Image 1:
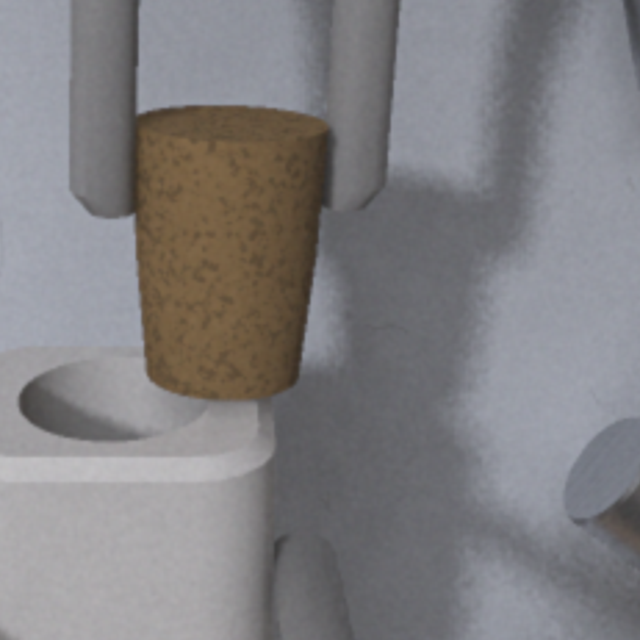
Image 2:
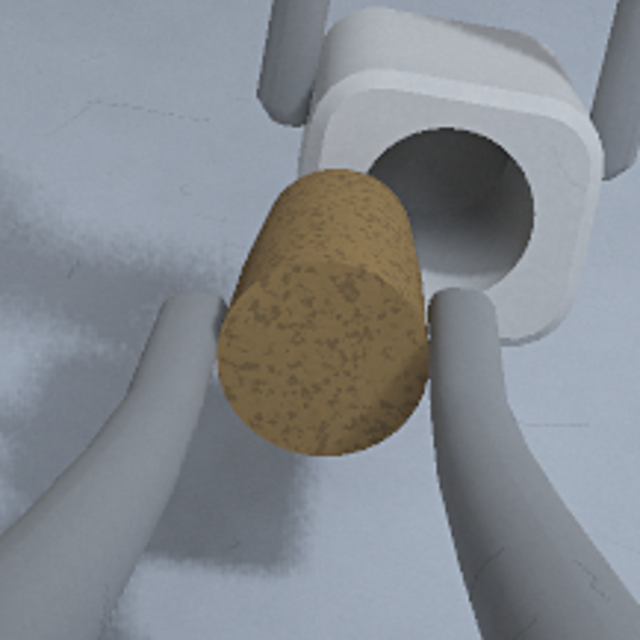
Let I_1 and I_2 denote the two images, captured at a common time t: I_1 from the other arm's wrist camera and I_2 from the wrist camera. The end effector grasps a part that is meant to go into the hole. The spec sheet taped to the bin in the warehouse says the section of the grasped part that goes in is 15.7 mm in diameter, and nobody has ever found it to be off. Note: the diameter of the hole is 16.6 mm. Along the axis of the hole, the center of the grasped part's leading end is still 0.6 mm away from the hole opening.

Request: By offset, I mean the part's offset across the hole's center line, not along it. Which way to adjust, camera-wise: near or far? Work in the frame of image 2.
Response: Near.
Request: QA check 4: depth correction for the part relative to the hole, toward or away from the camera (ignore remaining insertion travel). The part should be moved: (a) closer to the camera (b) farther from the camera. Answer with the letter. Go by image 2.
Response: a
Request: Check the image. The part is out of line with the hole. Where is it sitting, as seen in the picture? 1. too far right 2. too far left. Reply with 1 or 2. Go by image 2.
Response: 2
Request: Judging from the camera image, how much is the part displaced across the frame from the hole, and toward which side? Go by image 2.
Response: 9.9 mm toward the left
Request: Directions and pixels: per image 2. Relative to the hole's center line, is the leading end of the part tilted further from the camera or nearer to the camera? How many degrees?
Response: nearer, 4°
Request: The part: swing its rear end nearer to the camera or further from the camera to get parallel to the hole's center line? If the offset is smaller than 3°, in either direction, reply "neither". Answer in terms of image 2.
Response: nearer
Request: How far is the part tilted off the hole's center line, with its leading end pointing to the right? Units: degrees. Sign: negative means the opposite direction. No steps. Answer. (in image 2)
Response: 3
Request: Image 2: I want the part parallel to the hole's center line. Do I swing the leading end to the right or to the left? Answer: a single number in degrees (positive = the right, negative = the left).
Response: -3
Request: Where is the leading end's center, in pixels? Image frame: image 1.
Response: [222, 372]
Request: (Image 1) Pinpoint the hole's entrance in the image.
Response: [114, 396]
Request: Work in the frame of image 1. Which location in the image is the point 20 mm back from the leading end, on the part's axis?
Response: [229, 150]
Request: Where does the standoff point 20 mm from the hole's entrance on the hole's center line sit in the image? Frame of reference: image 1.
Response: [109, 174]
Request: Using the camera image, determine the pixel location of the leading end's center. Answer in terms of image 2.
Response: [337, 237]
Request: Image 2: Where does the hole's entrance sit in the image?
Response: [444, 214]
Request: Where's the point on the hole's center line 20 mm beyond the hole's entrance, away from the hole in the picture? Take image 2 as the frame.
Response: [459, 302]
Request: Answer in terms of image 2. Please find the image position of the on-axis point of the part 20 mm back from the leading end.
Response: [325, 345]
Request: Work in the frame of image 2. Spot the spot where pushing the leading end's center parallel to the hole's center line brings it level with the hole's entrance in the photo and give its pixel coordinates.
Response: [337, 235]
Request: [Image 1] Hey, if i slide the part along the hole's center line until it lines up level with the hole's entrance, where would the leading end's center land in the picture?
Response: [222, 378]
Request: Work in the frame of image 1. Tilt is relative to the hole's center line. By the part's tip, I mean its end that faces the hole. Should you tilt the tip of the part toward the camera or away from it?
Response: away
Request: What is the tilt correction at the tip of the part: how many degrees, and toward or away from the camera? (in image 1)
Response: 4° away from the camera
